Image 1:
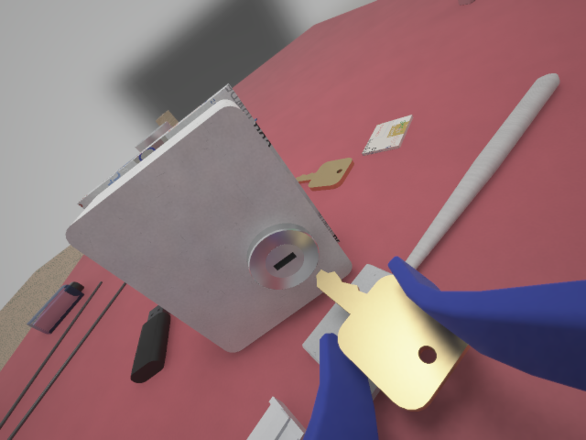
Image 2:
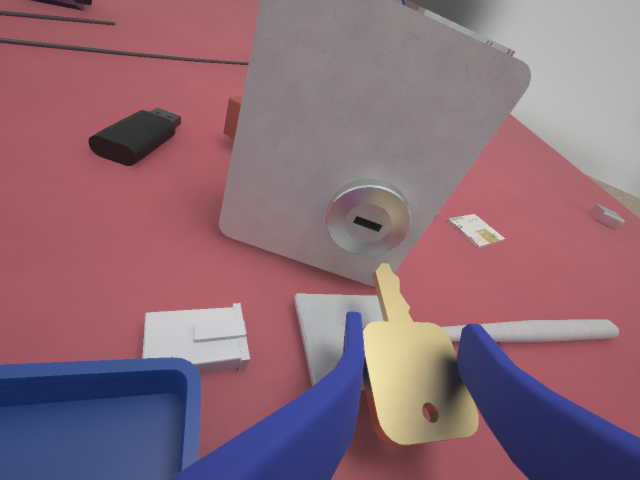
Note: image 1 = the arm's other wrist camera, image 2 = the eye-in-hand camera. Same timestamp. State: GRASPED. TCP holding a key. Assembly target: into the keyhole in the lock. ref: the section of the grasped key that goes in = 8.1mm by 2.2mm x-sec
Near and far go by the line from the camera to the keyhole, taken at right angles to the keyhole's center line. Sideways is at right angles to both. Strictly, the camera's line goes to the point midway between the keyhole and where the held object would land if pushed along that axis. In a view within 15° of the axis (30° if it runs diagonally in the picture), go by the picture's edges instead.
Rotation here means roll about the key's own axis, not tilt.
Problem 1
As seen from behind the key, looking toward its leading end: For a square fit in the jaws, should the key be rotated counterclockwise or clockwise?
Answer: counterclockwise

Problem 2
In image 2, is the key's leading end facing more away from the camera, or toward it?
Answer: away

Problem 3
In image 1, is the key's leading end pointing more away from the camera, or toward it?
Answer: away

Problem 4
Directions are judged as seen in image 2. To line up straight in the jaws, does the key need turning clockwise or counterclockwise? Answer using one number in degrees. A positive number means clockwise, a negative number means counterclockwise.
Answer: -19

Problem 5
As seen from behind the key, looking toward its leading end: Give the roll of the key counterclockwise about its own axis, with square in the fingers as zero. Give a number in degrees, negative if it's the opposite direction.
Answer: -19
